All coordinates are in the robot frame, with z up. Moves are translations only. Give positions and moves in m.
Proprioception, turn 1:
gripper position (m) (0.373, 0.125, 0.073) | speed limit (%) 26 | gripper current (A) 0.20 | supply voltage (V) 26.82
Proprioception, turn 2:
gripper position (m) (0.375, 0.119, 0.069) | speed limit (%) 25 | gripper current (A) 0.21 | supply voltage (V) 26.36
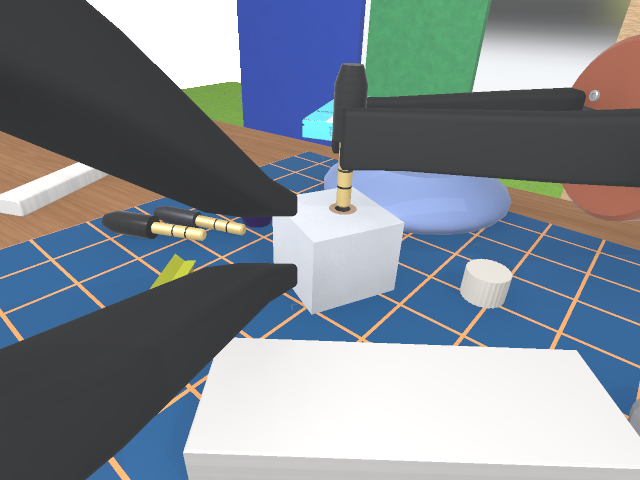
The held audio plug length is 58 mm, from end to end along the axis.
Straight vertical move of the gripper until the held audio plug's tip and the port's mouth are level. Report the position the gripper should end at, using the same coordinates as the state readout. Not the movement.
(0.375, 0.119, 0.068)

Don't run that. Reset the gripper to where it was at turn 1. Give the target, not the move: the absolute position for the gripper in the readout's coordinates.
(0.373, 0.125, 0.073)

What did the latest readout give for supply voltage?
26.36 V
